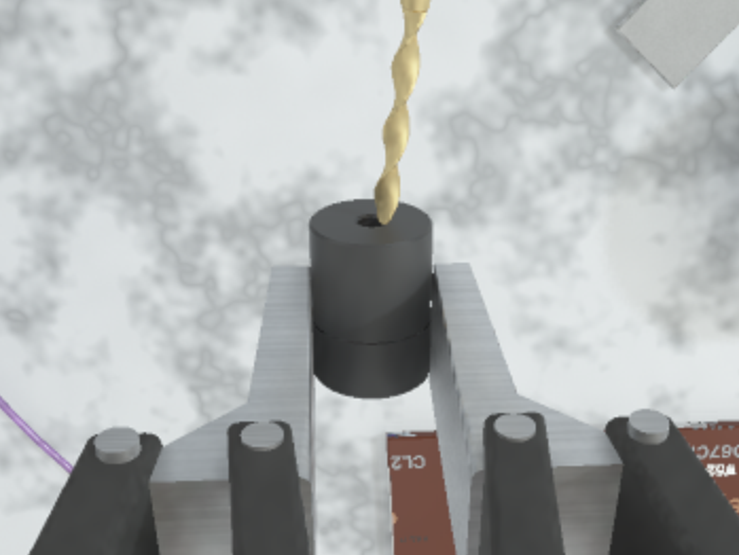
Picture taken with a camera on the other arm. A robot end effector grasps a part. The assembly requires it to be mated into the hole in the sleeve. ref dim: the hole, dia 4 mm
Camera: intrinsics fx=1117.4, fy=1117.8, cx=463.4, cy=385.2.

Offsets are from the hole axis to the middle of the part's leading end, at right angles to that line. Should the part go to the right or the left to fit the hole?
It should go to the left.
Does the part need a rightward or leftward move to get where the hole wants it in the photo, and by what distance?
Leftward, 1.7 mm
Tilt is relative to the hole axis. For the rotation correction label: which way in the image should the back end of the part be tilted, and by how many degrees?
Left, 7°
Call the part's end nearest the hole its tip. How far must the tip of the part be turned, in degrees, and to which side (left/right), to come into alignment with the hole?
7 degrees, right
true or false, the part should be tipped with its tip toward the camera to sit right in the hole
true
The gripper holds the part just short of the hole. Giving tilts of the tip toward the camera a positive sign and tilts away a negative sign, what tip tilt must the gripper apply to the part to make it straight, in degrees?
+9°
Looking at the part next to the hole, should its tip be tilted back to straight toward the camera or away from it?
Its tip should be tilted back toward the camera.
